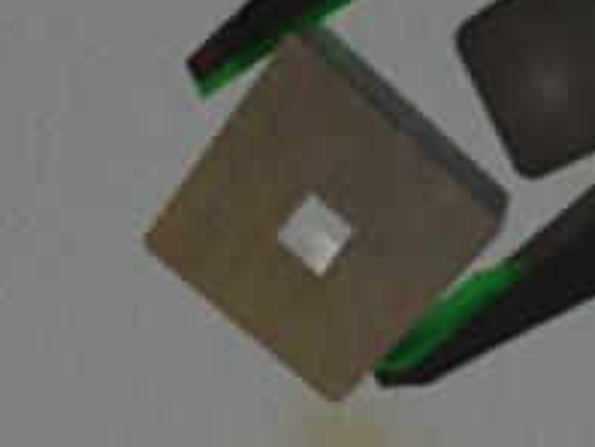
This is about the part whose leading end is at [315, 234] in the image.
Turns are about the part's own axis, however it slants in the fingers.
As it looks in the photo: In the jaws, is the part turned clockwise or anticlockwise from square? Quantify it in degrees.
19° anticlockwise
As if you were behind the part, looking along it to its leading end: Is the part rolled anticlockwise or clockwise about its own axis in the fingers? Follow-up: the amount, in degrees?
19° clockwise
